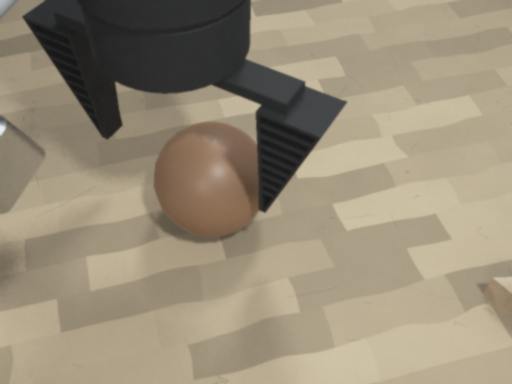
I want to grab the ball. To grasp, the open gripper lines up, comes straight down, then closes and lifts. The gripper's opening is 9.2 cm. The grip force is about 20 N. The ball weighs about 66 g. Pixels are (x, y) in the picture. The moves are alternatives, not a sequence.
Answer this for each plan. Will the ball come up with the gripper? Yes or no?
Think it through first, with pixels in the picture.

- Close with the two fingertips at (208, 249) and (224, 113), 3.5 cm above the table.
Way in: clear.
The fingers overlap it by 2.5 cm from their tips.
Width at the pads: 5.8 cm
Once gripped, the pads press on it about 10° from head-on.
Weight: about 66 g
Center of mass: (211, 179), 0.3 cm horizontally from the middle of where it's gripped
The pads can hold that.
Answer: Yes

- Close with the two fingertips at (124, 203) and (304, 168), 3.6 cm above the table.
Way in: clear.
The fingers overlap it by 2.3 cm from their tips.
Width at the pads: 5.6 cm
Once gripped, the pads press on it about 15° from head-on.
Weight: about 66 g
Center of mass: (211, 179), 1.0 cm horizontally from the middle of where it's gripped
The pads can hold that.
Answer: Yes
